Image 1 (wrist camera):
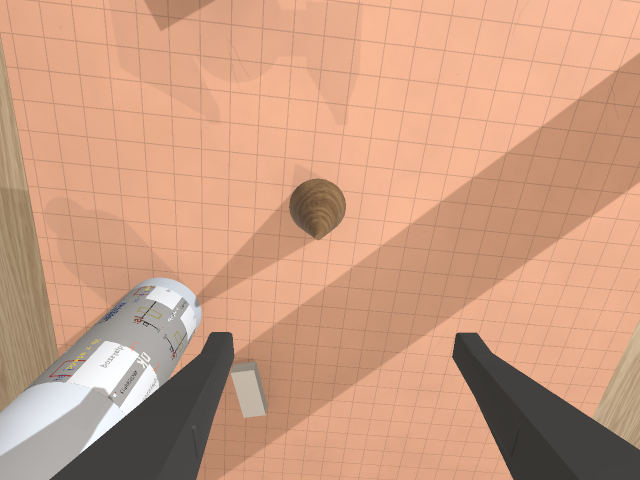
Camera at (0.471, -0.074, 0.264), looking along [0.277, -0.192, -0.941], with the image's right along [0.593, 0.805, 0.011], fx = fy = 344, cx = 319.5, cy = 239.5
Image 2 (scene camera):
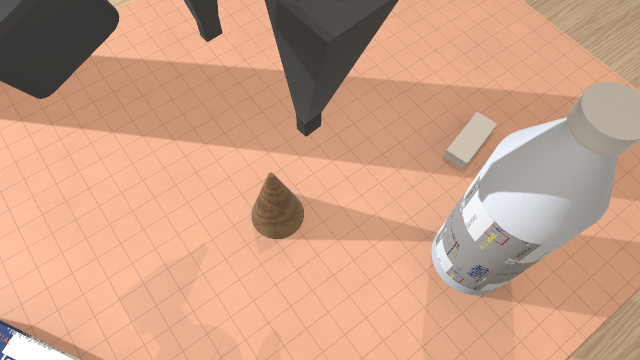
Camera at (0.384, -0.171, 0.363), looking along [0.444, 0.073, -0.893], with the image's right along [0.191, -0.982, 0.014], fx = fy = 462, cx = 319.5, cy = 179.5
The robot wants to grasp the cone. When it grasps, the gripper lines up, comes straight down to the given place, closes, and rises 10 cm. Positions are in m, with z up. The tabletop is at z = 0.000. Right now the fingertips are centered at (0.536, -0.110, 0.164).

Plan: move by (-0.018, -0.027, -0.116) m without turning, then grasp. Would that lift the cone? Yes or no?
No

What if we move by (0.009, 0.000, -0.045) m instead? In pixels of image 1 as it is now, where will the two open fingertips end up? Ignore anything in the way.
(267, 299) and (427, 299)

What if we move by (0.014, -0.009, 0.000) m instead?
(241, 383) and (450, 383)
